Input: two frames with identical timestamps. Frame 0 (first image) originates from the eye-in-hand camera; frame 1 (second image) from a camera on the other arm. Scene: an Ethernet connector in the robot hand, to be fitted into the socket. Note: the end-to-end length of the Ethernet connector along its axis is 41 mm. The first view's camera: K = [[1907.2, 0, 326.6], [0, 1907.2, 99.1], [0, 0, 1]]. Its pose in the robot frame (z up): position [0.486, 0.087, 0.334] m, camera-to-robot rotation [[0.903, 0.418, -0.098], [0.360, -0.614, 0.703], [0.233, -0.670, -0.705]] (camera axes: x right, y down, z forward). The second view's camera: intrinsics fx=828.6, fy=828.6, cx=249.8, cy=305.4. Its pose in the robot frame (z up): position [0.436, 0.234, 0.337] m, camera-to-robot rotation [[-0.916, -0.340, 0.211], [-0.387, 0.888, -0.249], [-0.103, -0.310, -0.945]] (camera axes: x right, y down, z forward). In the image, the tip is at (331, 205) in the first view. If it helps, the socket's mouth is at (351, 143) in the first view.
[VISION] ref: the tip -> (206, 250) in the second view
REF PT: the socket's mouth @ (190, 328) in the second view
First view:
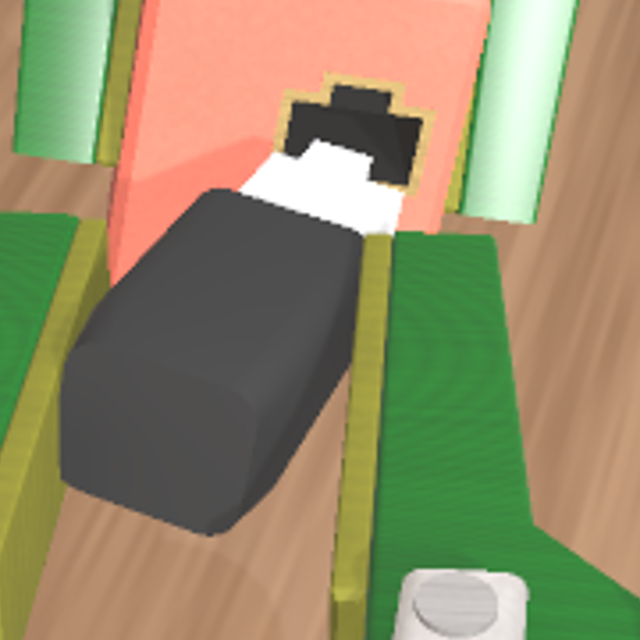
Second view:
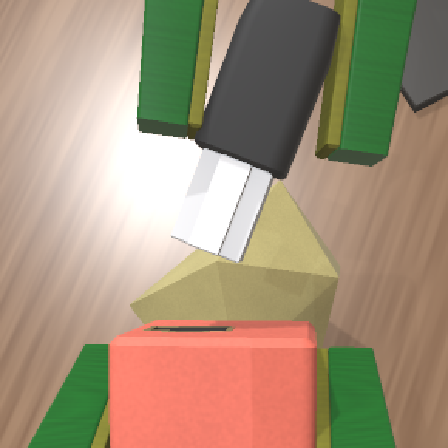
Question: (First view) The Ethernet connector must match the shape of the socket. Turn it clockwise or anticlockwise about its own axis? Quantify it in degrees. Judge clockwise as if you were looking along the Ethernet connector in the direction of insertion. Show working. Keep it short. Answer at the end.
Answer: Across its tip, its midline runs from (268, 185) to (396, 226)
Matched to the socket, that would run from (268, 185) to (396, 225)
So it's rolled about 0°
Final answer: 0°
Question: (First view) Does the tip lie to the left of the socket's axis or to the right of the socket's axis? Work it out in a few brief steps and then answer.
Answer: Tip at (331, 205), socket at (351, 143)
Gap along the axis ≈ 12.8 mm
Pushed straight in, it lands at (322, 138)
Its miss has a component of 27.4 px to the left
Scale that way ≈ 10.98 px/mm
Offset = 27.4 / 10.98 = 2.5 mm
Final answer: Left
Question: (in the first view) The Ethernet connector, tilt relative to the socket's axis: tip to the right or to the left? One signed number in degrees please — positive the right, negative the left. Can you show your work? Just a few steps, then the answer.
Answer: Tip at (331, 205)
30 mm back along its center line: (209, 365)
If it were straight, that would be at (359, 408)
The difference has a component of 142.1 px to the left
At about 14.13 px/mm, that's 142.1 / 14.13 = 10.1 mm
Its tail end leans asin(10.1 / 30) = 20° that way, so its tip points to the right
Final answer: +20
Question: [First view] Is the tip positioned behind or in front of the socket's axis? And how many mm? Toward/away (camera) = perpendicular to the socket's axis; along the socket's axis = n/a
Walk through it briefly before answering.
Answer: The first view: tip at (331, 205), socket at (351, 143)
The second view: tip at (206, 250), socket at (190, 328)
Let g be the gap along the axis, d the offset away from the first view's camera, and s the offset to the right in the first view
s ≈ -2.5 mm
In the first view it looks 4.9 mm out along the axis: 0.46 g + 0.89 d + 0.01 s = 4.9
In the second view it looks 12.7 mm out along the axis: 1.0 g + 0.08 d - 0.01 s = 12.7
Solving: g = 12.8 mm, d = -1.1 mm
Final answer: 1.1 mm in front
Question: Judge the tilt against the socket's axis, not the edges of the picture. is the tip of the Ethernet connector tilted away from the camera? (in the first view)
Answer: yes
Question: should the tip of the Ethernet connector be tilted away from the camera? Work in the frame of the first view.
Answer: no
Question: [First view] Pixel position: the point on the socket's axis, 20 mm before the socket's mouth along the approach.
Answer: (369, 253)
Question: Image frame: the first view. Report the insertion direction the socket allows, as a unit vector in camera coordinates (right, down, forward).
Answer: [-0.06, -0.43, 0.90]
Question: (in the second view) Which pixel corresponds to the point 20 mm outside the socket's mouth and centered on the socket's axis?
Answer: (190, 205)
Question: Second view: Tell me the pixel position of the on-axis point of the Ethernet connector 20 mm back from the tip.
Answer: (251, 133)
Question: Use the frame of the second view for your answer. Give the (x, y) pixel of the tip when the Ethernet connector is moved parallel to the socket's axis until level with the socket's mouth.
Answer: (206, 328)
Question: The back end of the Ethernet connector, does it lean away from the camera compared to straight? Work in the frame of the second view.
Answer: No
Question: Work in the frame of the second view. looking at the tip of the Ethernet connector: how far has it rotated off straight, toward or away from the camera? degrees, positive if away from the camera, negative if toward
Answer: +4°
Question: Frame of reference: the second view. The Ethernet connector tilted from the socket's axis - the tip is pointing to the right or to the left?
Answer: Left
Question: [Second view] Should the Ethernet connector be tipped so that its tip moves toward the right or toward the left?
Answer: Its tip should move toward the right.
